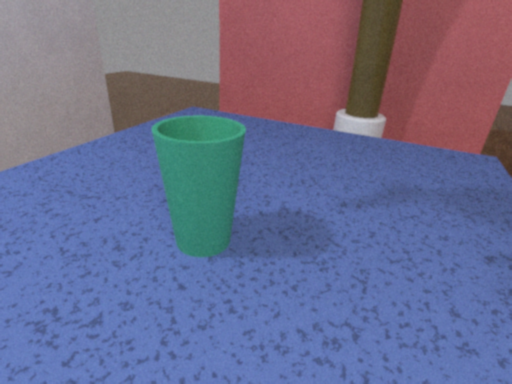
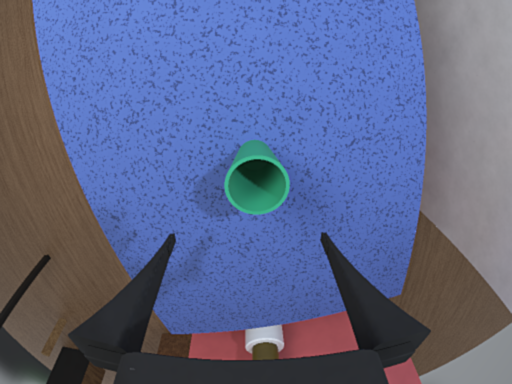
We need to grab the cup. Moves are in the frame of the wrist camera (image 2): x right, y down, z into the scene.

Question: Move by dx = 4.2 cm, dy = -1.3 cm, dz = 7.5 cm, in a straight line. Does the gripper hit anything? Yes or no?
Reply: No

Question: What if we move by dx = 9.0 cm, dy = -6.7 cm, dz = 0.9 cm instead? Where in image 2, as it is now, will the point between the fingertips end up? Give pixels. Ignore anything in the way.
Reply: (374, 139)

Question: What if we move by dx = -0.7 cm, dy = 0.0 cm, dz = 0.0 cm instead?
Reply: (236, 237)

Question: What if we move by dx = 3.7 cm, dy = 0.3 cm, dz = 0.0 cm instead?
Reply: (306, 241)

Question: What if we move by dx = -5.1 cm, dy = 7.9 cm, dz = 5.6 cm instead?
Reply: (195, 308)

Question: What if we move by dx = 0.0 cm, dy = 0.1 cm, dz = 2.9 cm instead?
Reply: (249, 232)

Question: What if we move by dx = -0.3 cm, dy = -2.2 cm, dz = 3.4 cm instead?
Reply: (245, 200)

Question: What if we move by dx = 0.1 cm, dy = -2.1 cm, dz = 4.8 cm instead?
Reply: (251, 200)

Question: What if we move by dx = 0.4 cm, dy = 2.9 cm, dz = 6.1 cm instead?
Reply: (254, 257)
